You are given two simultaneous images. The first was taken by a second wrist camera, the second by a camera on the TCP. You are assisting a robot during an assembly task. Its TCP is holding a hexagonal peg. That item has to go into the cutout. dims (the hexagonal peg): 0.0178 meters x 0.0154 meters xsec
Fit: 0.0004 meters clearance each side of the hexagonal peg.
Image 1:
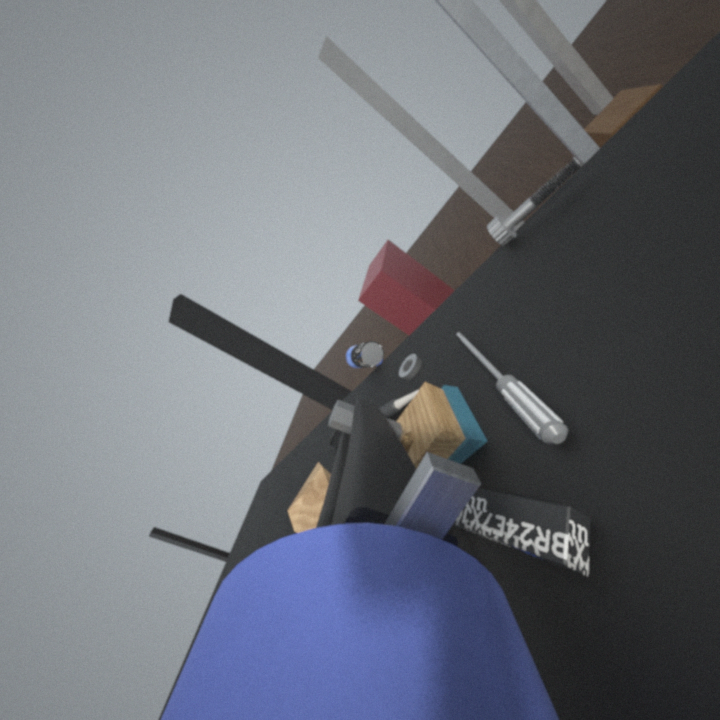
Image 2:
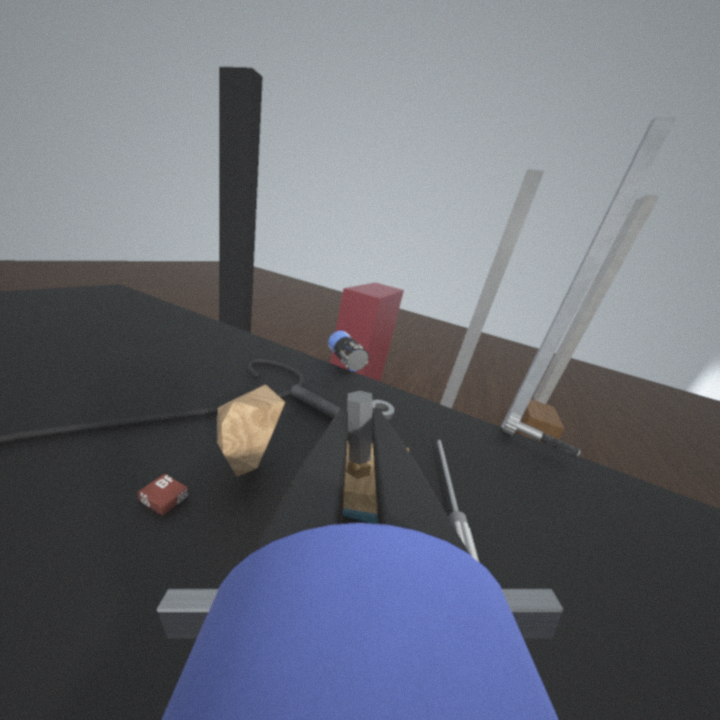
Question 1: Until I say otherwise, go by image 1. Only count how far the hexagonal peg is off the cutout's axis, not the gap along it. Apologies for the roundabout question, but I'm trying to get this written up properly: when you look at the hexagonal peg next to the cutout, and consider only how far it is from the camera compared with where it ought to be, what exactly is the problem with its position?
It's too far from the camera
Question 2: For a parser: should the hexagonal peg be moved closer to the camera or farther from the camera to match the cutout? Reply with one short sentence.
It should be moved closer to the camera.
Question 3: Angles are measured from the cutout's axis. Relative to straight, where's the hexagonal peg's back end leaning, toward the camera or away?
It's leaning away from the camera.
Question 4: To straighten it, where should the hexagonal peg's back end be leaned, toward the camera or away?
It should be leaned toward the camera.
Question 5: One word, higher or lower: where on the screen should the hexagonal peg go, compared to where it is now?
lower
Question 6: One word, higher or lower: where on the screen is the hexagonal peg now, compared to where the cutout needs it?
higher
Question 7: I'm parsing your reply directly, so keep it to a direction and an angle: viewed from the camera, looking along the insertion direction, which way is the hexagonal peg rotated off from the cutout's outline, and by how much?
counterclockwise 8°
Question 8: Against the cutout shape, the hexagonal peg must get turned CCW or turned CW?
CW
